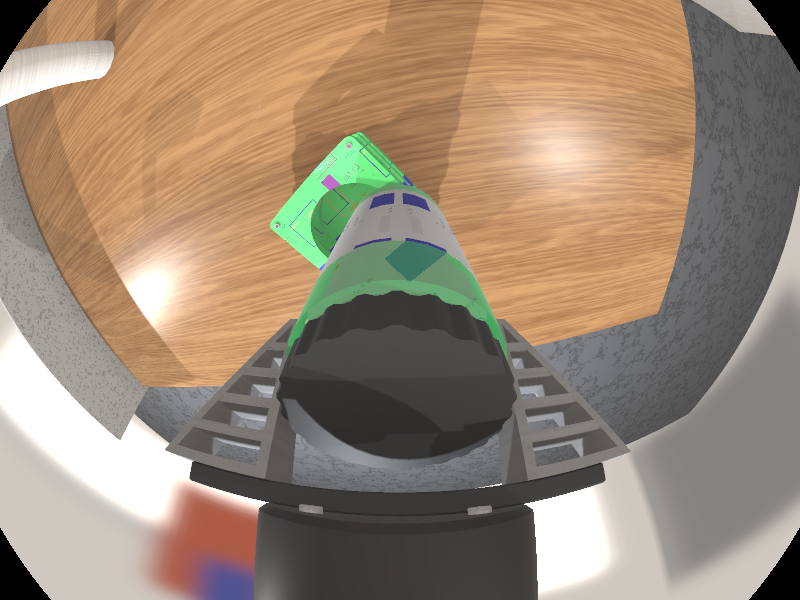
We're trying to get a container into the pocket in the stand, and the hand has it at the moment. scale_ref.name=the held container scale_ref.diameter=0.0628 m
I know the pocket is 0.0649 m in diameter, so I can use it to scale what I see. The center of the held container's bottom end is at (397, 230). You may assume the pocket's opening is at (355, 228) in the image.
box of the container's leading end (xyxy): [354, 187, 441, 269]
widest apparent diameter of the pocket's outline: 93 px
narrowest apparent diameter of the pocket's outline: 85 px
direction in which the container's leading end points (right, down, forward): [-0.01, -0.53, 0.85]
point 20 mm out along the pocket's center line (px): (351, 240)
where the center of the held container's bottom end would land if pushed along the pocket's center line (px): (397, 227)
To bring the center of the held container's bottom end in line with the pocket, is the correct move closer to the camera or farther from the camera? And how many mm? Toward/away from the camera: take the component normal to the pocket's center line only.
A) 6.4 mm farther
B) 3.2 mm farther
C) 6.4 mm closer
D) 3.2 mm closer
A
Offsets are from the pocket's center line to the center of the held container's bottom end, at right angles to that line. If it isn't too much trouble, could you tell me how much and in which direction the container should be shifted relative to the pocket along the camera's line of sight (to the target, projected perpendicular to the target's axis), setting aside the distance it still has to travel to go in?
6.4 mm away from the camera
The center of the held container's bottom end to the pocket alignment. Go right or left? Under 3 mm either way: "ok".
left
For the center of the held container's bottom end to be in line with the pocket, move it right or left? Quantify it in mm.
left, 28.0 mm
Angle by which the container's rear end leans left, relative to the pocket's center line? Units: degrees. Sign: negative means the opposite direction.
+0.7
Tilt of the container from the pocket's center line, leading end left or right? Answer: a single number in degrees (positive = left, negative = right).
-0.7
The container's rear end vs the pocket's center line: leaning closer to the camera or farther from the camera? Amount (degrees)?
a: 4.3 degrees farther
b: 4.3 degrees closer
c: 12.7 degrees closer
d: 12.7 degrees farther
b
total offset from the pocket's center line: 28.7 mm
